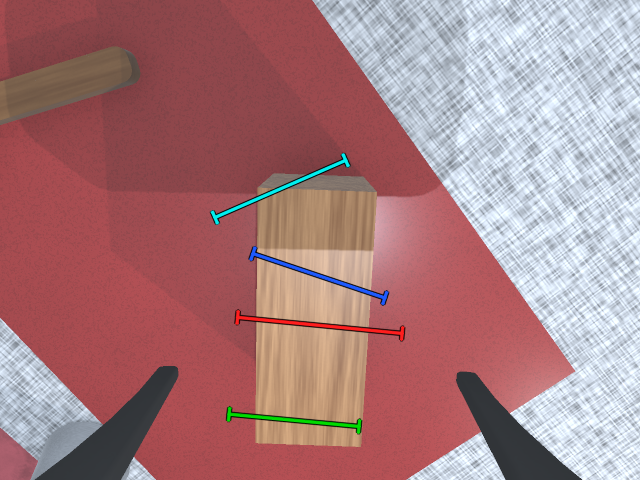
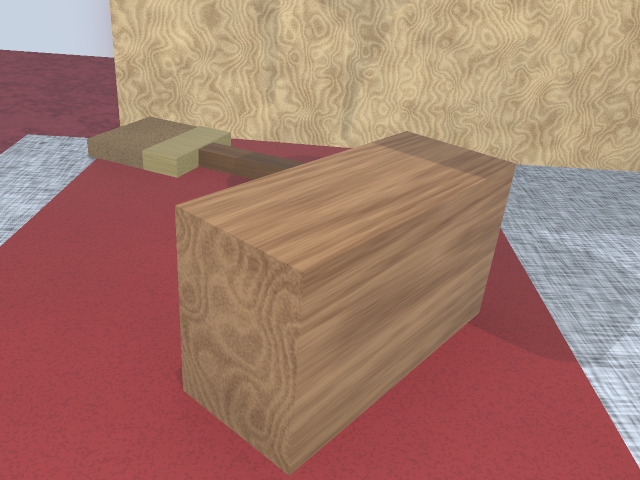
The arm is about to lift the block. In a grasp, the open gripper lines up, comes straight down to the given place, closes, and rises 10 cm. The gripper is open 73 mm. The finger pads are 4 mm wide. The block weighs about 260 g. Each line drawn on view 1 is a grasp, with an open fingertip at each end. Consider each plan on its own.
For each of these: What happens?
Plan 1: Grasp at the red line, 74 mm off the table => The fingers miss it, and close on air.
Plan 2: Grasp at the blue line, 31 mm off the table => It's held firmly, and lifts cleanly.
